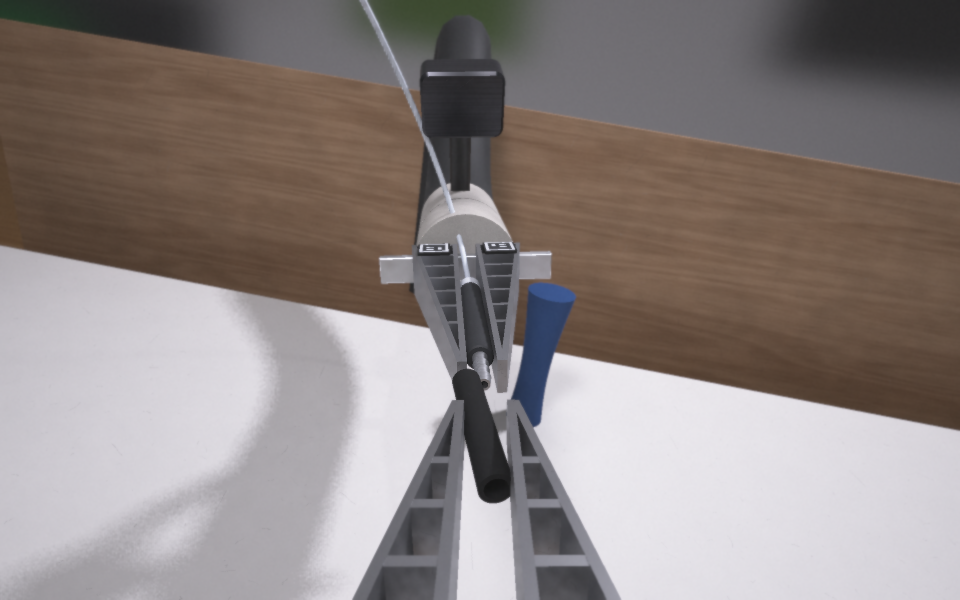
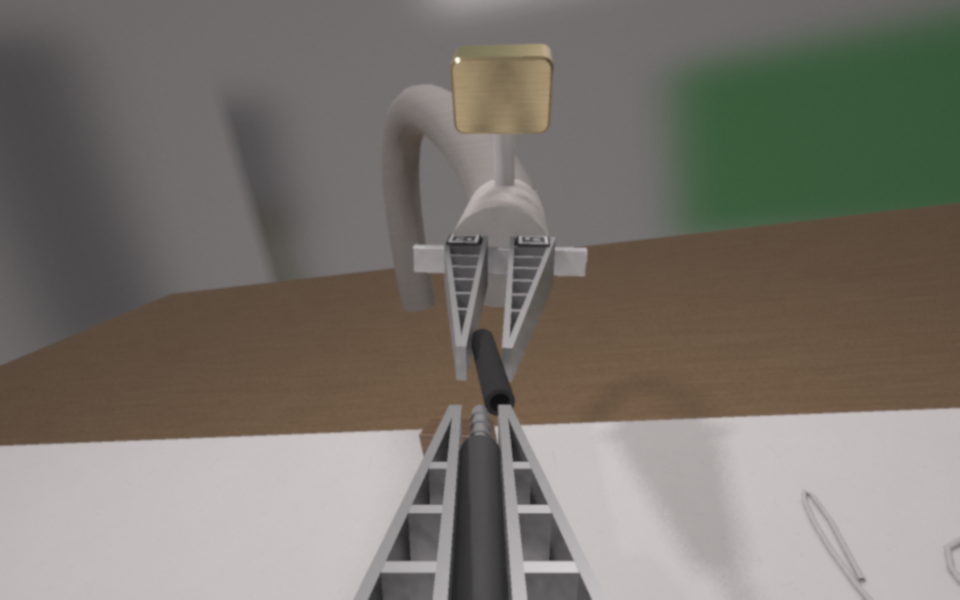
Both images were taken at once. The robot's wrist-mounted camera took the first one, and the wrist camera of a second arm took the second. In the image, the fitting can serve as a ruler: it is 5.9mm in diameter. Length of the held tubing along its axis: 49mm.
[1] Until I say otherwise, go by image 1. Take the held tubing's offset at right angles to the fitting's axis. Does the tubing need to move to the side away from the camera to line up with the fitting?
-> Yes
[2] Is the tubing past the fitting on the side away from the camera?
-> No
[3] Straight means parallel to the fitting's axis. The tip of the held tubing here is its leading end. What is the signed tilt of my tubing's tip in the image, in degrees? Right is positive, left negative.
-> -5.9°
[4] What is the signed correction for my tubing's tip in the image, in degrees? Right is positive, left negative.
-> 5.9°
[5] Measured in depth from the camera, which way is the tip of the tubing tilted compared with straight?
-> Toward the camera
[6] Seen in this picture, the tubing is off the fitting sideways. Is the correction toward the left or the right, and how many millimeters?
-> Toward the right, 6 mm
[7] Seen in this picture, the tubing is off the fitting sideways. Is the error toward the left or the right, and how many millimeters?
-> Toward the left, 6 mm
